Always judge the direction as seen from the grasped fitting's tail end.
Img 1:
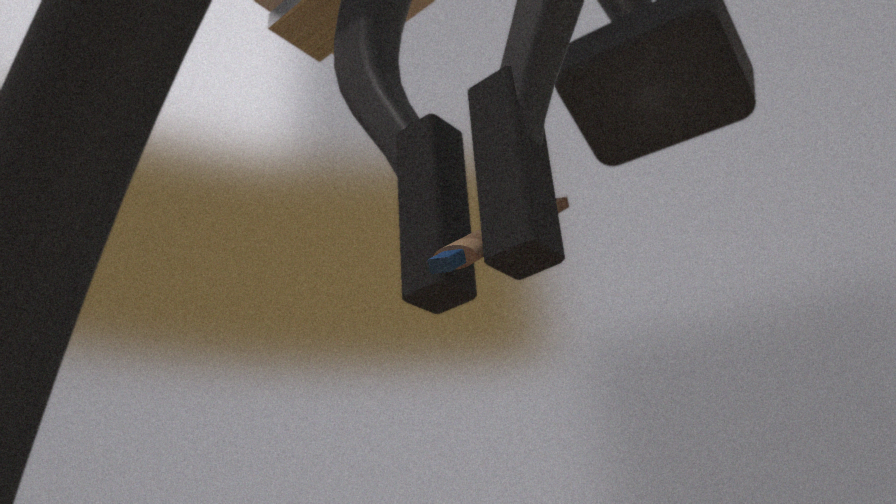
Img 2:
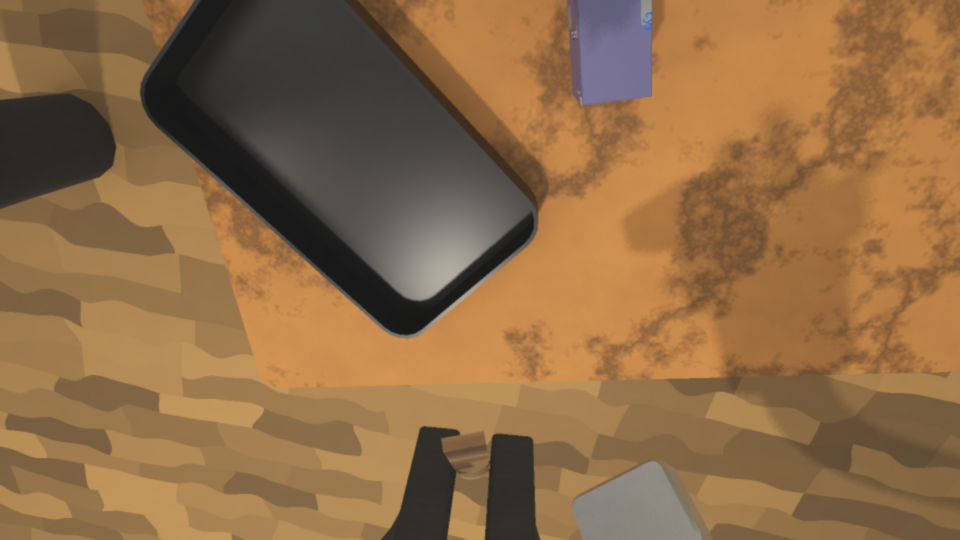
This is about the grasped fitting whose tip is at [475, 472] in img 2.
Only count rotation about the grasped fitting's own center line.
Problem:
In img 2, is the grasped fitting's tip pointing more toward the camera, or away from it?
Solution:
Away
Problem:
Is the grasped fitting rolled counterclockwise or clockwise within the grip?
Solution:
Counterclockwise
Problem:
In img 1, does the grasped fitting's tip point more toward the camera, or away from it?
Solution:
Toward
